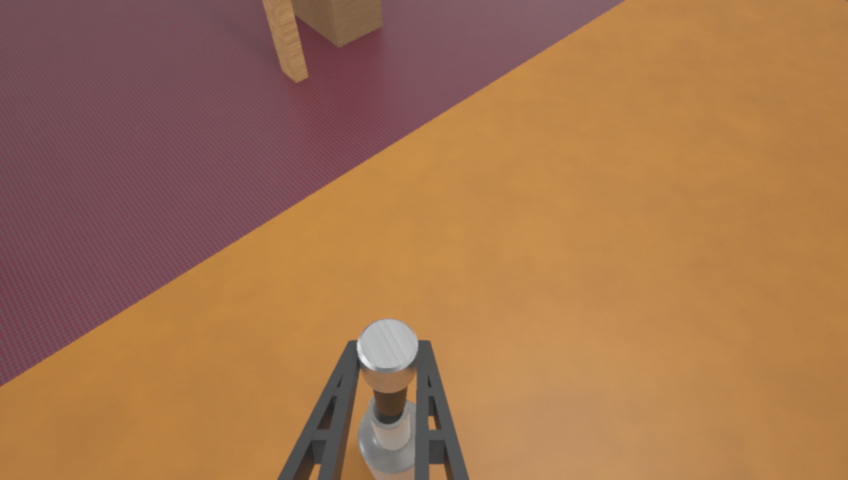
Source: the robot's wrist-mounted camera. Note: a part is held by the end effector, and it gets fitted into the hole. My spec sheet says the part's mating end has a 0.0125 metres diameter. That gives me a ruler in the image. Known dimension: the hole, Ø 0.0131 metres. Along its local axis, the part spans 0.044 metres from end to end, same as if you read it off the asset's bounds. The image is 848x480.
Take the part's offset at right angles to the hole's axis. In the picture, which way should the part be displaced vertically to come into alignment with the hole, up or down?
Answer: Up
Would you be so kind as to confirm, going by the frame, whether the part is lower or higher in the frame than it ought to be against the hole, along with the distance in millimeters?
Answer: Lower, 5 mm
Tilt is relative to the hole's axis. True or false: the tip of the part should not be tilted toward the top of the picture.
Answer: False
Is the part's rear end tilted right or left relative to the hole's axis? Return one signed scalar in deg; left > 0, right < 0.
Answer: -1.3
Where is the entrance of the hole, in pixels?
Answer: (388, 408)
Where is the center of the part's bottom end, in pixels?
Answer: (391, 400)
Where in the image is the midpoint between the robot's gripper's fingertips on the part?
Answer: (389, 348)
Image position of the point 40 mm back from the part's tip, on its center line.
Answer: (388, 349)
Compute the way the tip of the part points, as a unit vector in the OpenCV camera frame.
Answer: [-0.03, 0.64, 0.77]
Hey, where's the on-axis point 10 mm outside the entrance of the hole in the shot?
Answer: (387, 401)
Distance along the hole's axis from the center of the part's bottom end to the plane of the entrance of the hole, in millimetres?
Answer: Can't tell exactly when looking along the axis: probably 14 to 36 mm. A side view would help.
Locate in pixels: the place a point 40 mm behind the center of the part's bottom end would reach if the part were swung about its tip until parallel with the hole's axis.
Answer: (384, 362)
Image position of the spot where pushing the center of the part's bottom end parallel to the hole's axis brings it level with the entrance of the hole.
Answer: (394, 421)
